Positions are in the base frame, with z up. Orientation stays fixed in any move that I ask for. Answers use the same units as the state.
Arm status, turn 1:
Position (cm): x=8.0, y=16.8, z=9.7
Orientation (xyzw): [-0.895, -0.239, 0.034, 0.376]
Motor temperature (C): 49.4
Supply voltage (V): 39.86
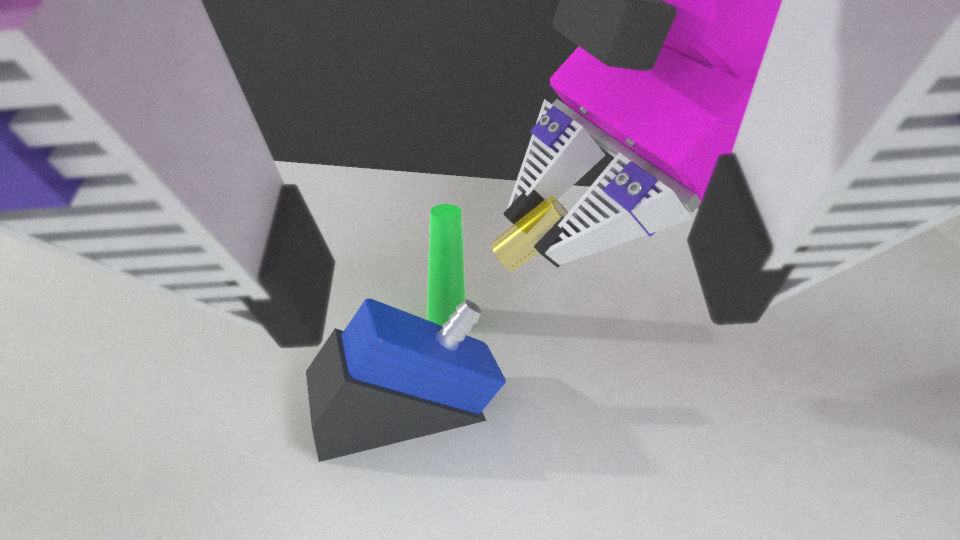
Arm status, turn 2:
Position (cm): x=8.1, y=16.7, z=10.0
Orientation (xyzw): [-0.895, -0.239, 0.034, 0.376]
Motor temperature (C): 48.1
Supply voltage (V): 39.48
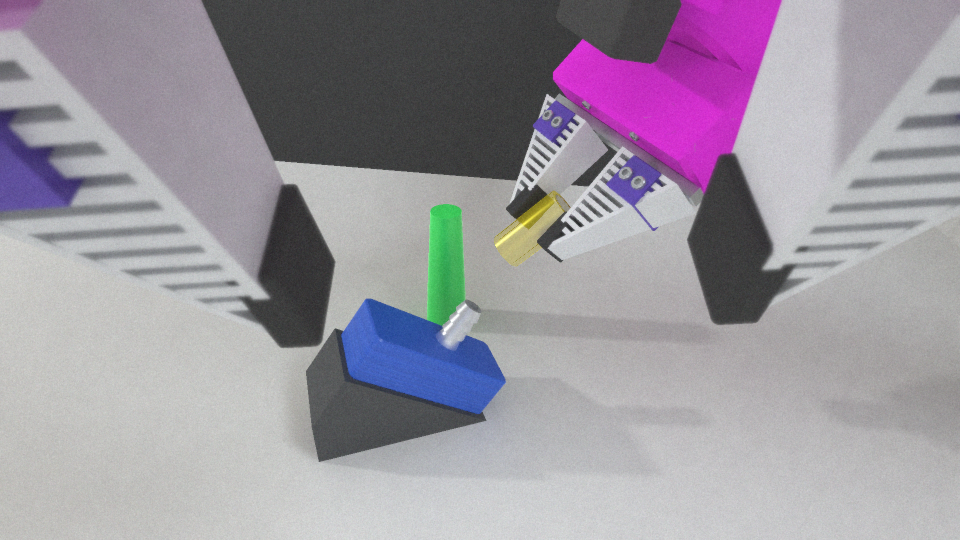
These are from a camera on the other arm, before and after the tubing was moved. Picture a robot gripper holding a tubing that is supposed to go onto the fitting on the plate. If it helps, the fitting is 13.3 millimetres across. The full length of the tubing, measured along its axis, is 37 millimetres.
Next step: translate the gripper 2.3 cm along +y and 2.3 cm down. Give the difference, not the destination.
x=0.0, y=2.3, z=-2.3
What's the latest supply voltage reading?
39.48 V
